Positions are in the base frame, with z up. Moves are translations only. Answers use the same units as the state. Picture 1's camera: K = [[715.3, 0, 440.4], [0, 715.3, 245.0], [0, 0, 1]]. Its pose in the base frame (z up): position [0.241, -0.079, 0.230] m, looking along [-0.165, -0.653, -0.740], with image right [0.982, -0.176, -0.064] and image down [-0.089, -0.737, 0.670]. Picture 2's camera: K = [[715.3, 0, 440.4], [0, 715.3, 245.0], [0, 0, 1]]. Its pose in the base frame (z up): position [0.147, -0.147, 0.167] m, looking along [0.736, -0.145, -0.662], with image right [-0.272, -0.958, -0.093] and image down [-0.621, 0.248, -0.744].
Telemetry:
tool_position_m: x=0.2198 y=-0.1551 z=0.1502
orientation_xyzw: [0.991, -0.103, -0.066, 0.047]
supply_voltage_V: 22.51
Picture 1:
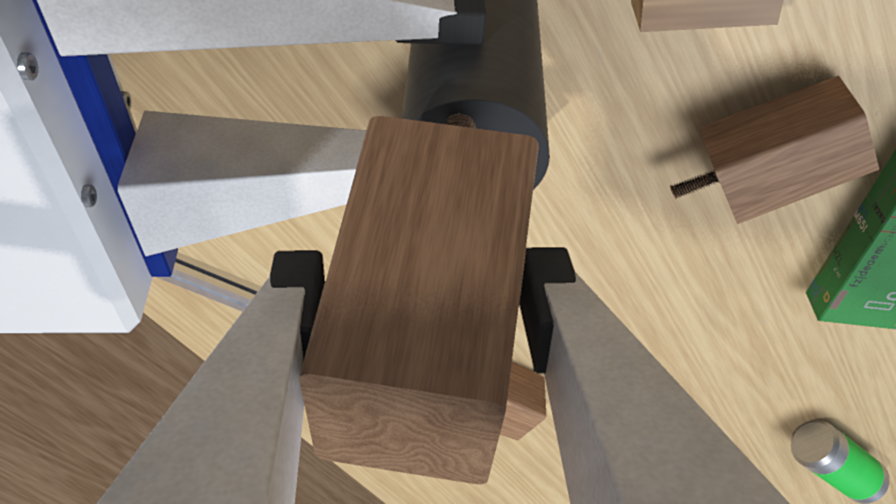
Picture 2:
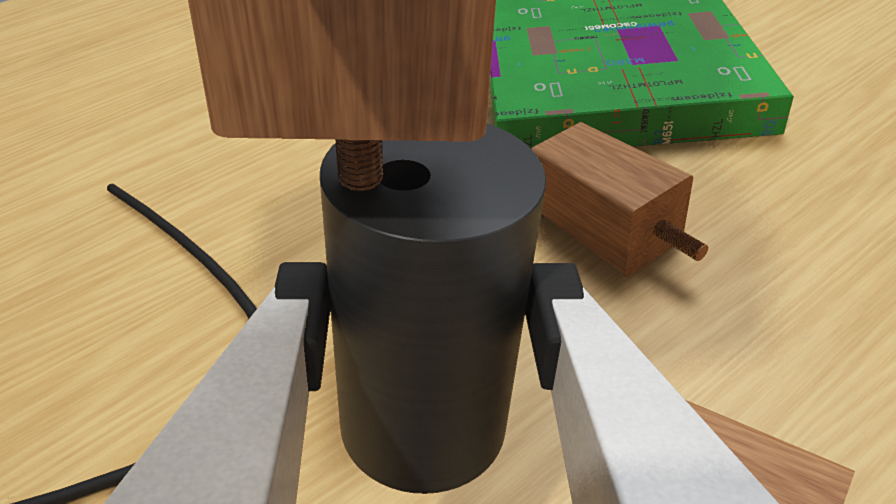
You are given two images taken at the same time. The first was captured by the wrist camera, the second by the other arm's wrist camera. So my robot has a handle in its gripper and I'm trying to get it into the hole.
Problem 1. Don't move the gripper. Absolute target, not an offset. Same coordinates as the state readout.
x=0.2198 y=-0.1551 z=0.1502
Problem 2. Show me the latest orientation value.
[0.991, -0.103, -0.066, 0.047]
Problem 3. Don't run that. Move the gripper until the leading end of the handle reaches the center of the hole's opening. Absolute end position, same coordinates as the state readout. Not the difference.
x=0.2203 y=-0.1609 z=0.1486
